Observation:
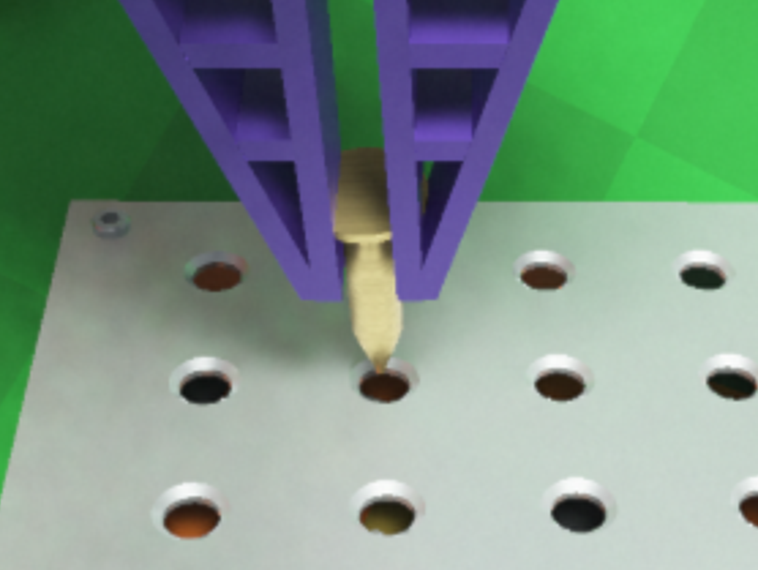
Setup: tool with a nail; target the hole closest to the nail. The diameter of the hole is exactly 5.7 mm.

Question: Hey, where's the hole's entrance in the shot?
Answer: (384, 379)

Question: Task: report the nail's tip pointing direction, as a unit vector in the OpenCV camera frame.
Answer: [0.00, 0.65, 0.76]

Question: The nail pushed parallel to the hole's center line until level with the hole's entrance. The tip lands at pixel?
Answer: (381, 372)

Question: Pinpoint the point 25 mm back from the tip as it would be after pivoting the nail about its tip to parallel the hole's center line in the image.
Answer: (383, 179)

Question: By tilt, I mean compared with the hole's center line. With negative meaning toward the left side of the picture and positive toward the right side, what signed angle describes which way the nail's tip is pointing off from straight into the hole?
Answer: +3°

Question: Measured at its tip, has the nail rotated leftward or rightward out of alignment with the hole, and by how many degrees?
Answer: Rightward, 3°

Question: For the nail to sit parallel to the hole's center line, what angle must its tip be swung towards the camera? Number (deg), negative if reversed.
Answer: +11

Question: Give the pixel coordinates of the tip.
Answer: (381, 371)

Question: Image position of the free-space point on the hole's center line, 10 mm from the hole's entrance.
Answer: (385, 307)

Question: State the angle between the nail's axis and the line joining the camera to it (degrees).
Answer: 38 degrees

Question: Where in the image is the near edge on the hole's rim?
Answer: (384, 397)

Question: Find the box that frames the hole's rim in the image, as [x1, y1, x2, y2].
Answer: [358, 362, 410, 397]

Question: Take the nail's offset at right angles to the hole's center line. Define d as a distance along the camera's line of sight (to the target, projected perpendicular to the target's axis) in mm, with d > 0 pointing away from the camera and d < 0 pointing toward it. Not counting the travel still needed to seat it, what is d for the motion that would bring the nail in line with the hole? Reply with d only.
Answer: -1

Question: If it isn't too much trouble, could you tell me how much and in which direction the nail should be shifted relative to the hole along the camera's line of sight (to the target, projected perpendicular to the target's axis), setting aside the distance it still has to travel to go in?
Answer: 1 mm toward the camera
